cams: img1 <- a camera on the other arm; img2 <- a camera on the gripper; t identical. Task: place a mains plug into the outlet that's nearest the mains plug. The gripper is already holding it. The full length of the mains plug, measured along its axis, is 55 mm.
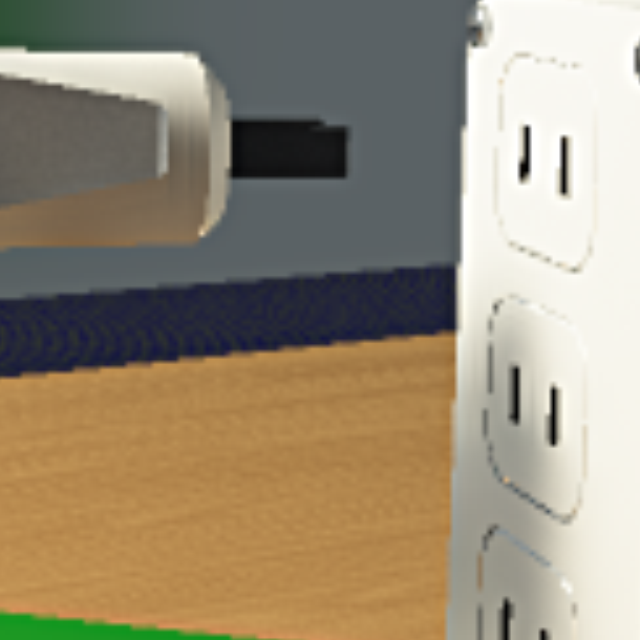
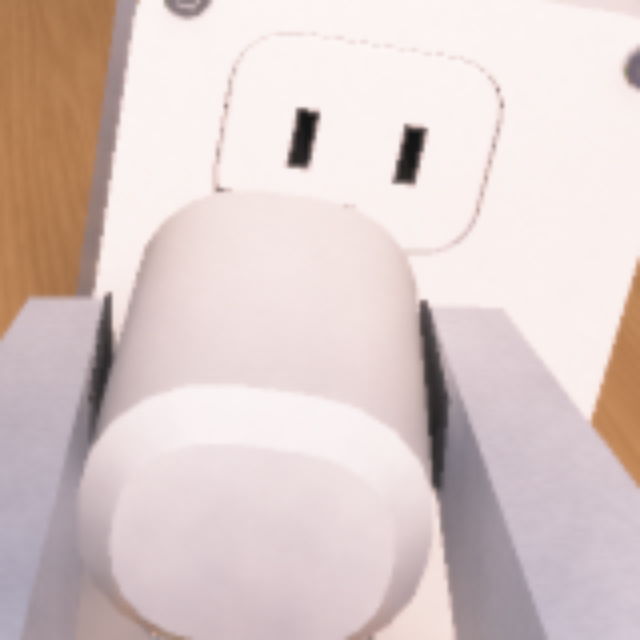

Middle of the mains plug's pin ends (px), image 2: (282,222)

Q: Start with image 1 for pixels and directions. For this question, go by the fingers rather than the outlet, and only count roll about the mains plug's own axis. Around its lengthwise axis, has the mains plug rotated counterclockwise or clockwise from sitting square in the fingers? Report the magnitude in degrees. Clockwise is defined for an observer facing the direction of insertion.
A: Clockwise, 5 degrees
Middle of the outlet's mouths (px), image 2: (356,147)
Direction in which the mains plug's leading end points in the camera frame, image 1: [0.91, 0.01, 0.42]
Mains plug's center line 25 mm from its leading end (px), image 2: (271,344)
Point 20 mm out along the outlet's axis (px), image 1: (395,162)
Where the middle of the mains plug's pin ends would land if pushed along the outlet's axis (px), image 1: (516,146)
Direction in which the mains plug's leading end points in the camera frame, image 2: [0.04, -0.39, 0.92]
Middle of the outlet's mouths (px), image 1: (544,160)
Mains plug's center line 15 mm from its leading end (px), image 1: (215,148)
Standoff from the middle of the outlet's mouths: 25 mm

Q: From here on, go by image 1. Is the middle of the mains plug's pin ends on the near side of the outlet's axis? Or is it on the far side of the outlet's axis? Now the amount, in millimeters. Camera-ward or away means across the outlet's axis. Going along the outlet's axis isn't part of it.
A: Far side, 9 mm

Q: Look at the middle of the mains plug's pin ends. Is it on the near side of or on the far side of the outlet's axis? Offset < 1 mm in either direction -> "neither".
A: Far side
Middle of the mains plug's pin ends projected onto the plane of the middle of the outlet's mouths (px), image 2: (278,129)
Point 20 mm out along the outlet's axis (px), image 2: (368,222)
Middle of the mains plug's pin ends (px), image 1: (335,148)

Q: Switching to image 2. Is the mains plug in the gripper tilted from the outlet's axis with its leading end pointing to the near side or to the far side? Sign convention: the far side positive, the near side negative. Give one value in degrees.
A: 1
